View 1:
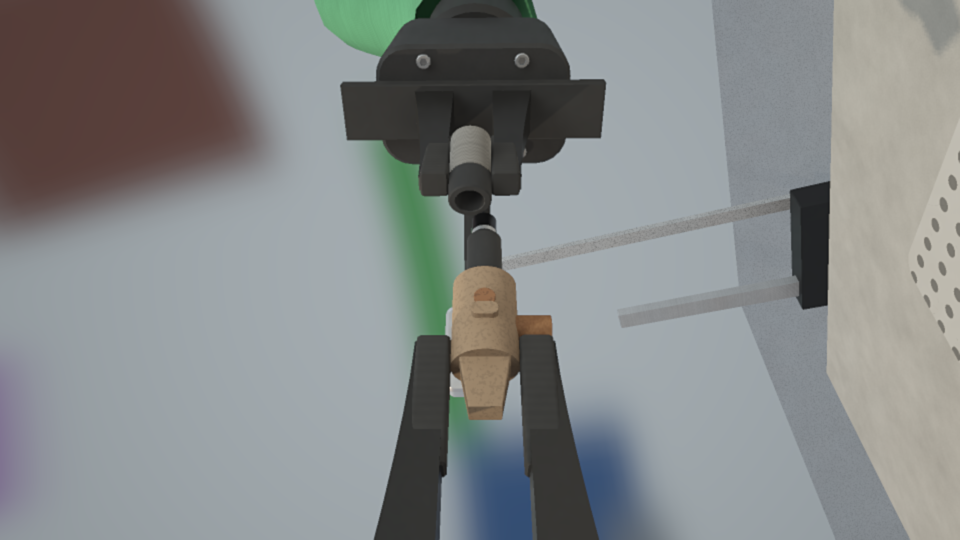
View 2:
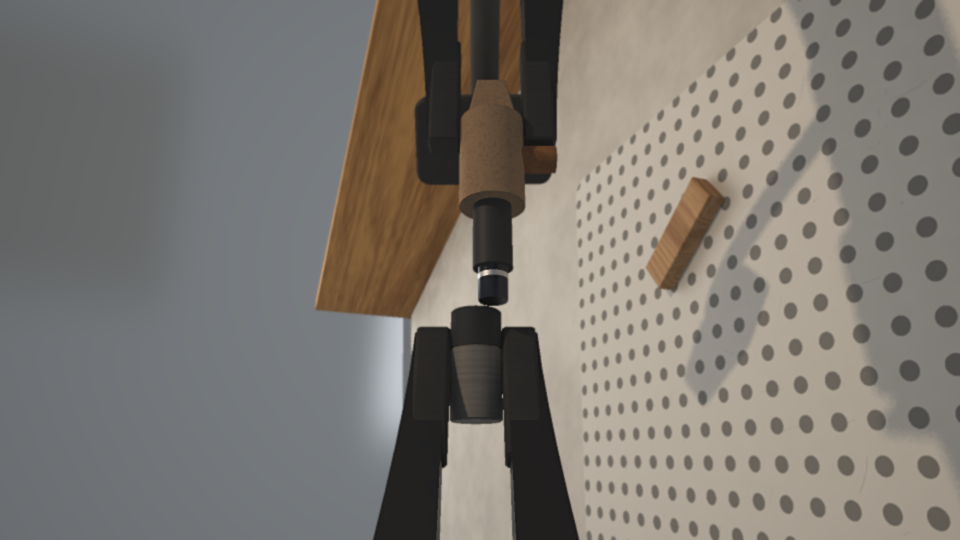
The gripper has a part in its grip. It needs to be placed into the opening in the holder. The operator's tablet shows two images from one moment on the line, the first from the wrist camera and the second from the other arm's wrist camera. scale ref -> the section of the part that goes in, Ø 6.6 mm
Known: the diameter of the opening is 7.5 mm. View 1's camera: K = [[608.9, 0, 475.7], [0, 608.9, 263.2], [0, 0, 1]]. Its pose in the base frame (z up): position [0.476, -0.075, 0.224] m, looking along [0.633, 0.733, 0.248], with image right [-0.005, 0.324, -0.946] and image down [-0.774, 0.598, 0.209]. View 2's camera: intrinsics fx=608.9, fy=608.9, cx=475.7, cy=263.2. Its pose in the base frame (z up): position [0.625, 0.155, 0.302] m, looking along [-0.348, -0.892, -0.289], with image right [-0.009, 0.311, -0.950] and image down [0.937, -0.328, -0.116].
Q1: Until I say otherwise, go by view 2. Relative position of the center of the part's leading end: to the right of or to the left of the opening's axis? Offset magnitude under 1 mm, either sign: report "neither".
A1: right
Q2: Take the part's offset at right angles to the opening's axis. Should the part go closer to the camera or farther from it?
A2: Farther
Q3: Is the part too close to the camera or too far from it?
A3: Too close
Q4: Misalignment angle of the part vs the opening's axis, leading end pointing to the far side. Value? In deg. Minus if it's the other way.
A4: -3
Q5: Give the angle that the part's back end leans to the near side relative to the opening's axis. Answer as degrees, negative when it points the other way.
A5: -3
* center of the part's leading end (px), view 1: (484, 221)
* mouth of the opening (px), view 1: (469, 201)
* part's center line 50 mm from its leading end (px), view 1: (485, 385)
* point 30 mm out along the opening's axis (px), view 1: (468, 295)
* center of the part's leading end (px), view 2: (493, 301)
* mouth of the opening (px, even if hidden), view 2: (476, 311)
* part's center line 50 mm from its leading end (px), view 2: (491, 108)
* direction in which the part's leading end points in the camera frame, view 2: [0.00, 0.92, -0.39]
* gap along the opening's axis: 0 mm
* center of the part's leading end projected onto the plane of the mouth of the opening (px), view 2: (493, 302)
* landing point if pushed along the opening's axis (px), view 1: (484, 220)
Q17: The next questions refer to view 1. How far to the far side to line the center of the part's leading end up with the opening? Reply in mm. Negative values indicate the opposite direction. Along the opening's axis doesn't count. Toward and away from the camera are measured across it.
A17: -7
